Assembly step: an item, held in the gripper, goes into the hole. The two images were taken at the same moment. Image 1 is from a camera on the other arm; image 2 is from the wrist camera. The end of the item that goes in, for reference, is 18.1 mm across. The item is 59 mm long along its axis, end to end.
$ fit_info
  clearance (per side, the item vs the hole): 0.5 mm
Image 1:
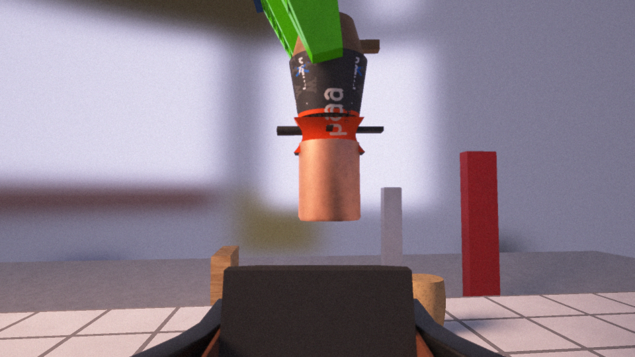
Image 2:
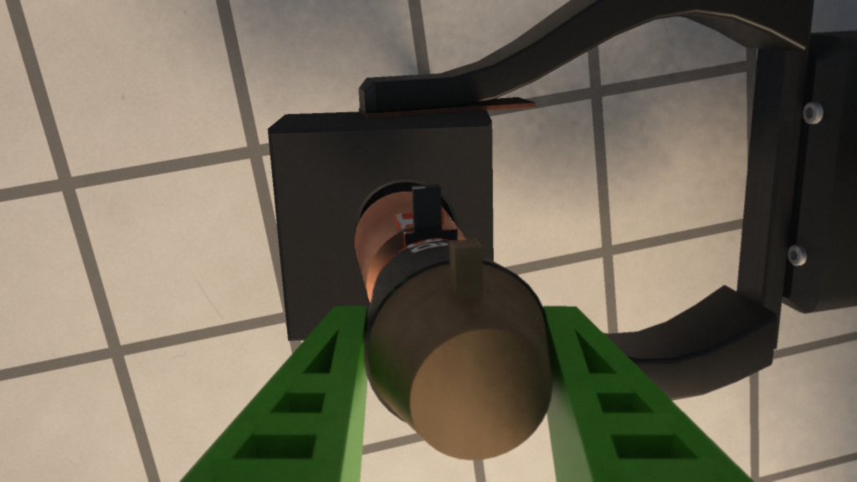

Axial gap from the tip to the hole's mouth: 13 mm
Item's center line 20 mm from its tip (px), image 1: (329, 152)
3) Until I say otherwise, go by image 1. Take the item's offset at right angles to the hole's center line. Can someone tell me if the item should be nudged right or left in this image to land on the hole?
It should be nudged left.
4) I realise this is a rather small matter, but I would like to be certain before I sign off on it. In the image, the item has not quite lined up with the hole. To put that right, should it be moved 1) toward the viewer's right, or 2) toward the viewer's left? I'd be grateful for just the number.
2
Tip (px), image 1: (329, 219)
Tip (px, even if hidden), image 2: (404, 239)
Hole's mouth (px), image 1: (322, 265)
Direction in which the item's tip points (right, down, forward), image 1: [0.01, 1.00, -0.07]
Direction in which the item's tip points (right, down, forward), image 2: [-0.17, -0.29, 0.94]
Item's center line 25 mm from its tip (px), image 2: (428, 287)
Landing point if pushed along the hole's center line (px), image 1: (330, 265)
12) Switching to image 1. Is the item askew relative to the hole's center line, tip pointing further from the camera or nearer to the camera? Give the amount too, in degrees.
10.0 degrees further
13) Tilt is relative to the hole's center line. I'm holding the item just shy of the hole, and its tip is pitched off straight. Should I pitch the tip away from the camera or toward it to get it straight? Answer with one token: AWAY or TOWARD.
TOWARD
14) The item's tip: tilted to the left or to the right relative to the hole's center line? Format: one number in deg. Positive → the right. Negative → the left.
0.2
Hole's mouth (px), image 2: (406, 230)
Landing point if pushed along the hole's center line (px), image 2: (406, 219)
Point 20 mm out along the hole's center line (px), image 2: (403, 262)
